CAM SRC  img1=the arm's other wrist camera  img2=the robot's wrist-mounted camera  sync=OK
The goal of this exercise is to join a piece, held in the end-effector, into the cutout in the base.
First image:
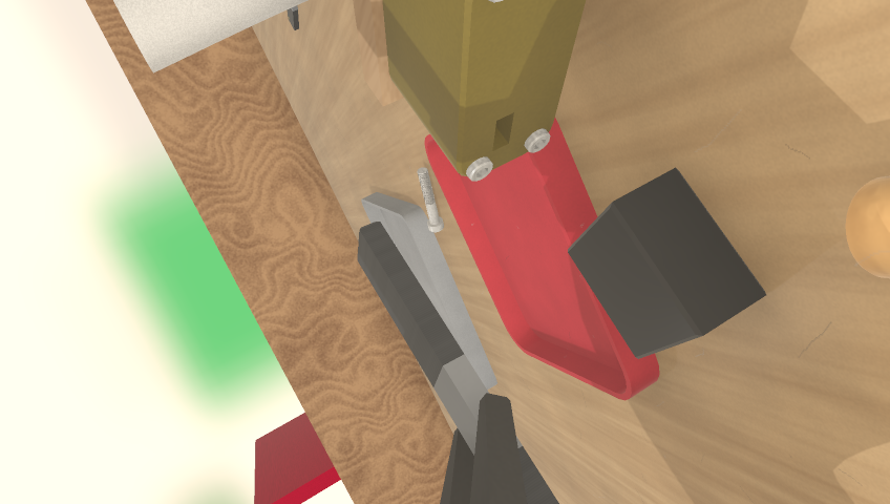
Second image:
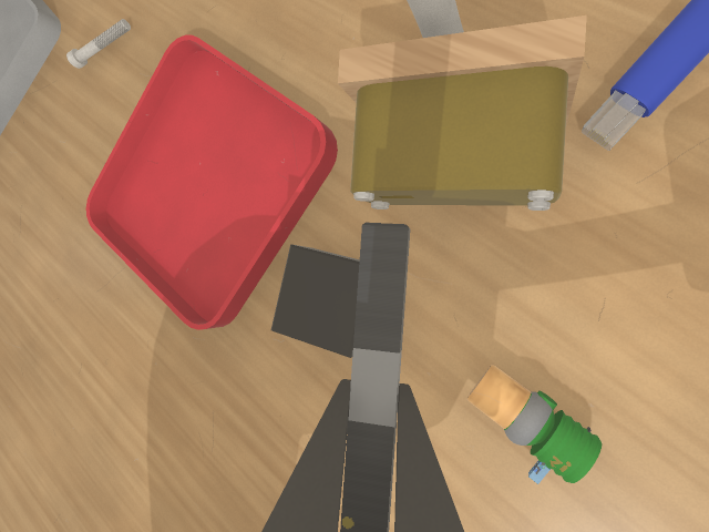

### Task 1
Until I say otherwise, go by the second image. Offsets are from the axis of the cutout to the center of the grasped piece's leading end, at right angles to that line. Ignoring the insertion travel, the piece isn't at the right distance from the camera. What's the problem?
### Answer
It's too close to the camera.
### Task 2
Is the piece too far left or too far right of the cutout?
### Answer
left
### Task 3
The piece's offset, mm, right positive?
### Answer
-2.2 mm
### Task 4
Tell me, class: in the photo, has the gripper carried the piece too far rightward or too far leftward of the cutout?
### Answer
It has carried it too far leftward.
